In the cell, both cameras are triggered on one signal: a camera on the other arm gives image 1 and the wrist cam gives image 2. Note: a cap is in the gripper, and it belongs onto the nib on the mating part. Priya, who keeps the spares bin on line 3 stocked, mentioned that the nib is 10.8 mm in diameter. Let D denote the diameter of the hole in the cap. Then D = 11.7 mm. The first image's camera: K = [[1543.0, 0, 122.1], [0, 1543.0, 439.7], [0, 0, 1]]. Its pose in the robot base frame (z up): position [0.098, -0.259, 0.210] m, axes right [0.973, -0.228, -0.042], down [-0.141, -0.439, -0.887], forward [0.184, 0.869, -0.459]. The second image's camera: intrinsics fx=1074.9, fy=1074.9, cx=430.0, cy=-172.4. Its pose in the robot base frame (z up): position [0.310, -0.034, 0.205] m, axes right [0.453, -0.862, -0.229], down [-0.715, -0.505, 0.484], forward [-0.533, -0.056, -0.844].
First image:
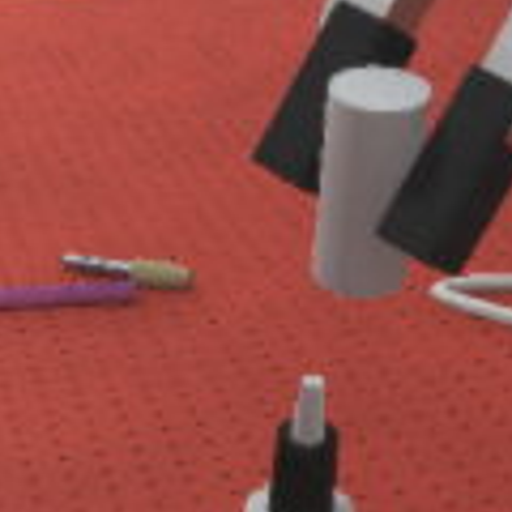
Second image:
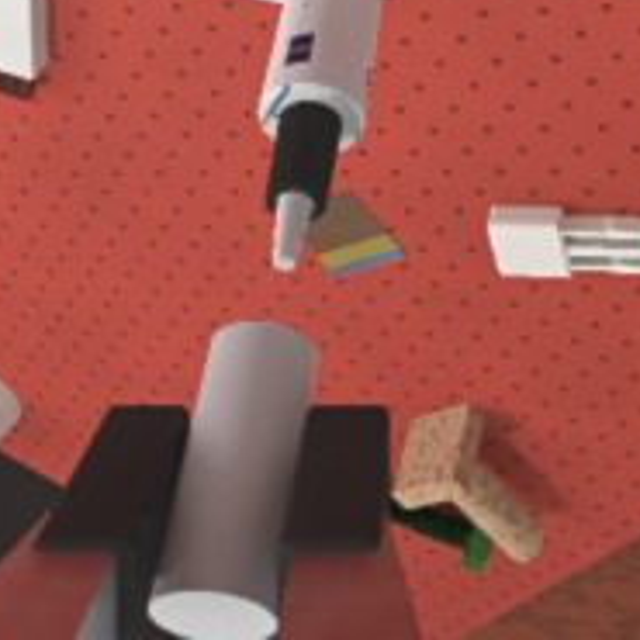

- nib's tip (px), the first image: (313, 380)
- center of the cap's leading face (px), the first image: (358, 274)
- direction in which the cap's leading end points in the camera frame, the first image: [0.00, 0.79, 0.62]
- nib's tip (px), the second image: (284, 264)
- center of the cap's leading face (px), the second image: (264, 349)
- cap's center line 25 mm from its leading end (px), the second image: (222, 567)
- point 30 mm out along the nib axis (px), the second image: (242, 484)
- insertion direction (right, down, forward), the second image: [0.06, -0.57, 0.82]
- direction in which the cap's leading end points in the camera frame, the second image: [0.06, -0.57, 0.82]
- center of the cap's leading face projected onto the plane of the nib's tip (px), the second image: (286, 236)
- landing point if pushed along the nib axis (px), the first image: (348, 366)
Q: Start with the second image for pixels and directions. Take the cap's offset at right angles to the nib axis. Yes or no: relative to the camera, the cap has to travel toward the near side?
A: No
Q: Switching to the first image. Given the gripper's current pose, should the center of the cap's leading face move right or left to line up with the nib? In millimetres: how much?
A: left, 5.1 mm
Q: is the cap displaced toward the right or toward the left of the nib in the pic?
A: toward the right
